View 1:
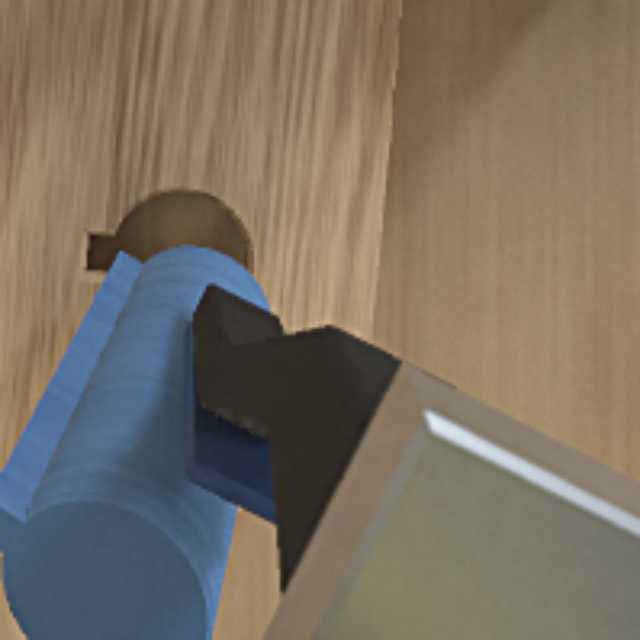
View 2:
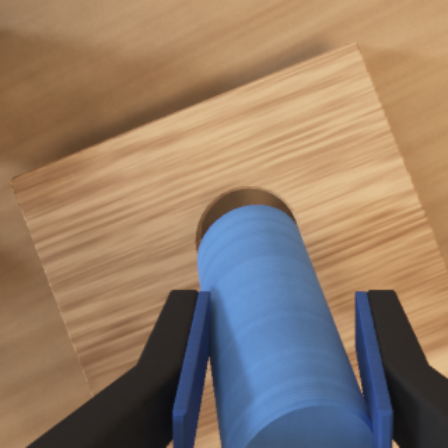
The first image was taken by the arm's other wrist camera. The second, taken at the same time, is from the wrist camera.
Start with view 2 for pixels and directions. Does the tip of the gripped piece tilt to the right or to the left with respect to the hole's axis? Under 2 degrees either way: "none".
left

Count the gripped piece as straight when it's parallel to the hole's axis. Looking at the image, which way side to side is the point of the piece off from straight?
Left

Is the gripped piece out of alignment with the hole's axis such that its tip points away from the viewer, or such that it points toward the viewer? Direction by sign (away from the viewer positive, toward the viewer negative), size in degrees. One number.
-8.2

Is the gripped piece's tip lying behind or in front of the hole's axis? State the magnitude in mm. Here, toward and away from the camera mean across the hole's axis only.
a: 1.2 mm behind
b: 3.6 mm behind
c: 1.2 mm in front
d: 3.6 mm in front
d

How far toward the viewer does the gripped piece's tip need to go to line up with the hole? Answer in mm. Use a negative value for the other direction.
-3.6

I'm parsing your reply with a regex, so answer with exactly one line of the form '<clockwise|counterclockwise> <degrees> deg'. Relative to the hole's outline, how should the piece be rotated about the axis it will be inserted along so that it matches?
counterclockwise 21.8 deg

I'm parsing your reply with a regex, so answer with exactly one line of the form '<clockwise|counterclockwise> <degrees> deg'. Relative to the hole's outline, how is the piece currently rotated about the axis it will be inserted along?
clockwise 21.8 deg

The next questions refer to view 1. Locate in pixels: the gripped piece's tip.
(198, 314)

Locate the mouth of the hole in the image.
(178, 263)

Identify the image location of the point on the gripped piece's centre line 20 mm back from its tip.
(168, 404)

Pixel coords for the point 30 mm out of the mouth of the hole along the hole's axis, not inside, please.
(185, 359)

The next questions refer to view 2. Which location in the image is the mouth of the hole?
(249, 240)

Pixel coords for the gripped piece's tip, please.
(250, 252)

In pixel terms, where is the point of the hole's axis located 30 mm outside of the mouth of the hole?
(240, 316)

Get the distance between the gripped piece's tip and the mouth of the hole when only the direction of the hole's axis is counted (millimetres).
12.8

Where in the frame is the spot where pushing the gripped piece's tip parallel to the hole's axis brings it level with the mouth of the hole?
(253, 225)

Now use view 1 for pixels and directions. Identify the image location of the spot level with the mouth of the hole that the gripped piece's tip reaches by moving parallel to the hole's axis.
(194, 277)
